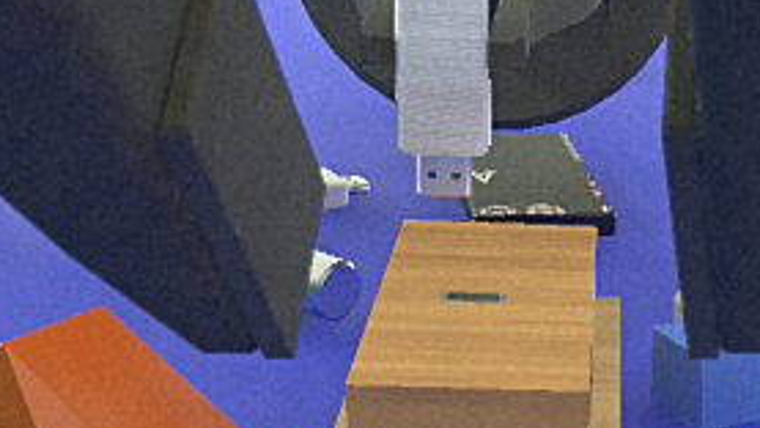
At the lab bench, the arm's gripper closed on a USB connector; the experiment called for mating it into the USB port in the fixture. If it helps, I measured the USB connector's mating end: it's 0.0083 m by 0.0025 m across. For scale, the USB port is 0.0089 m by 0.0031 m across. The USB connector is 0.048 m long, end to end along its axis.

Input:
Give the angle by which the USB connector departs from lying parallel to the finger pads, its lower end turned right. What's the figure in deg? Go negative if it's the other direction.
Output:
0

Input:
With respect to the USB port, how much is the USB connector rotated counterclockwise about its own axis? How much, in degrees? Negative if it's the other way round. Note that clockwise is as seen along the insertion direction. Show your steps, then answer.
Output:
Across its lower end, its midline runs from (417, 193) to (471, 194)
Matched to the USB port, that would run from (417, 192) to (471, 195)
So it's rolled about 1° counterclockwise
Final answer: 1

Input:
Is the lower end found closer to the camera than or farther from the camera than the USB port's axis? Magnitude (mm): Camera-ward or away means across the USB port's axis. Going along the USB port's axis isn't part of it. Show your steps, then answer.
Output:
Lower end at (444, 194), USB port at (472, 296)
Gap along the axis ≈ 16.1 mm
Pushed straight in, it lands at (446, 291)
Its miss has a component of 4.8 px farther from the camera
Scale that way ≈ 2.21 px/mm
Offset = 4.8 / 2.21 = 2.2 mm
Final answer: farther, 2.2 mm
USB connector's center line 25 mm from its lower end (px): (442, 32)
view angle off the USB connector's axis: 73°
